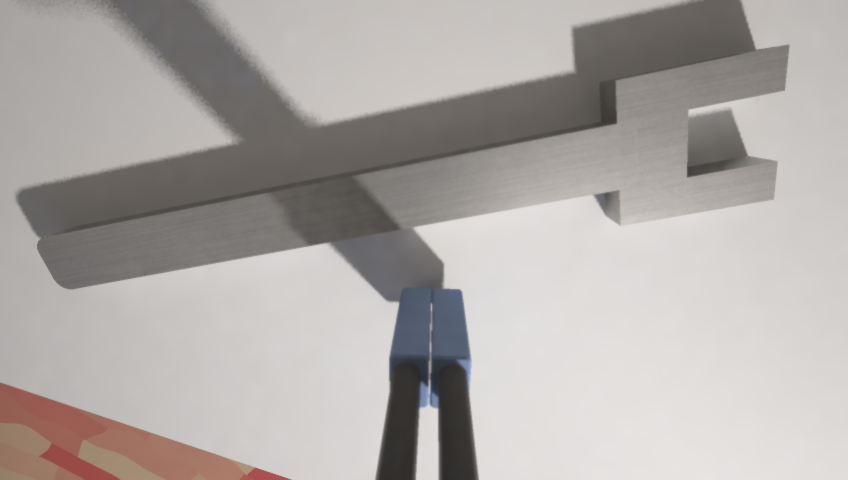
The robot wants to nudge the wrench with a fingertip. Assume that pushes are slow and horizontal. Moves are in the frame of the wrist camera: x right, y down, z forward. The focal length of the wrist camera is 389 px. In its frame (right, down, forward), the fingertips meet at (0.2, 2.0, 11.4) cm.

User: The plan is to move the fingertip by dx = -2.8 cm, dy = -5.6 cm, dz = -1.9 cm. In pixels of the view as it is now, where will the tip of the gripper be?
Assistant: (319, 92)

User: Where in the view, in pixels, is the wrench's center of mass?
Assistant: (415, 192)

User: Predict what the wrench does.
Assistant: It slides, and turns clockwise by about 15° (seen from above).
